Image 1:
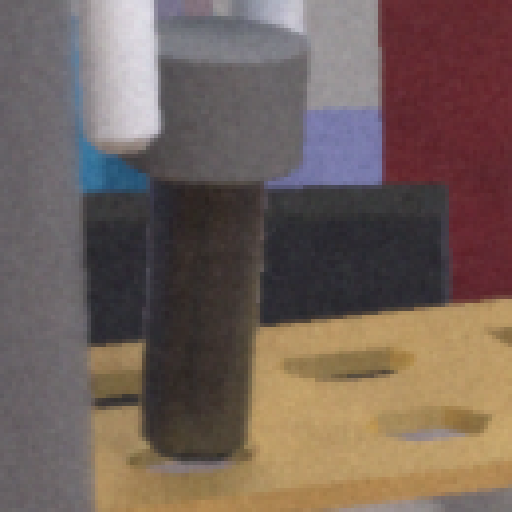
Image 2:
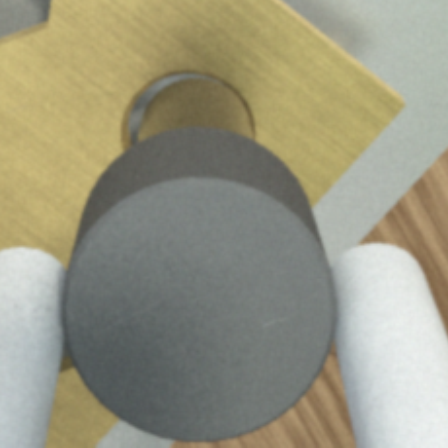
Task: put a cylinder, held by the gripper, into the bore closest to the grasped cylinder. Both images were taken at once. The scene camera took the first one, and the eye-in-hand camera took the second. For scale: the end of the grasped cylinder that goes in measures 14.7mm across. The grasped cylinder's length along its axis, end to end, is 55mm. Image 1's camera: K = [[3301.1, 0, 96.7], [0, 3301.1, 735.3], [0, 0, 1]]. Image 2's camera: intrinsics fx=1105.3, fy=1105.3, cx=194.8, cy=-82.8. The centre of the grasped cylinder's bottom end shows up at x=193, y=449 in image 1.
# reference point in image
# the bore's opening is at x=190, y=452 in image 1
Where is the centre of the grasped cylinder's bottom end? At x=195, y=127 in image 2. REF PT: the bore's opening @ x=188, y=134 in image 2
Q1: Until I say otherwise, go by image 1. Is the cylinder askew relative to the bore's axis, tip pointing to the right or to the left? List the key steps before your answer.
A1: Tip at x=193, y=449
50 mm back along its center line: x=214, y=74
If it were straight, that would be at x=175, y=68
The difference has a component of 38.7 px to the right
At about 7.93 px/mm, that's 38.7 / 7.93 = 4.9 mm
Its back end leans asin(4.9 / 50) = 6° that way, so its tip points to the left
Answer: Left
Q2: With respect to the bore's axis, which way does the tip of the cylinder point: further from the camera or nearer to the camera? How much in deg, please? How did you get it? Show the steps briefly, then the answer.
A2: If it were straight, the cylinder would be seen about 74° from end-on
It's seen about 70° from end-on
Its back end leans 74 - 70 = 4° nearer to the camera, so its tip points further from the camera
Answer: Further, 4°
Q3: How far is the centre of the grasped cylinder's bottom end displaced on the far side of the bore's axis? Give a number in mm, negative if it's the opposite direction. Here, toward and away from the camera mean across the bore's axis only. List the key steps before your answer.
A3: Image 1: tip at x=193, y=449, bore at x=190, y=452
Image 2: tip at x=195, y=127, bore at x=188, y=134
Let g be the gap along the axis, d the offset away from image 1's camera, and s the offset to the right in image 1
s ≈ 0.4 mm
In image 1 it looks 0.4 mm out along the axis: 0.96 g + 0.27 d = 0.4
In image 2 it looks 0.9 mm across the axis (right is positive): -0.8 d - 0.6 s = 0.9
Solving: g = 0.8 mm, d = -1.4 mm
Answer: -1.4
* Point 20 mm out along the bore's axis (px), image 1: x=183, y=304
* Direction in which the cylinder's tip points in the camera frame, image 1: [-0.04, 0.90, 0.42]
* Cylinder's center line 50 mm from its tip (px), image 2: x=198, y=289
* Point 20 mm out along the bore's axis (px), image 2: x=187, y=204
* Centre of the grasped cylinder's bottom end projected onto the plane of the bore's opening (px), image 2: x=195, y=125
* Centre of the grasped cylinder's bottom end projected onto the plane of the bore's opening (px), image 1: x=194, y=455
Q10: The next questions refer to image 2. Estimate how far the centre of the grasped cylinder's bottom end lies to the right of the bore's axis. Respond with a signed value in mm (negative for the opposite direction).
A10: 1.0
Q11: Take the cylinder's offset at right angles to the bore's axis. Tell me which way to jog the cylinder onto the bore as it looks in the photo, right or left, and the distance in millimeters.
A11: Left, 1.0 millimeters
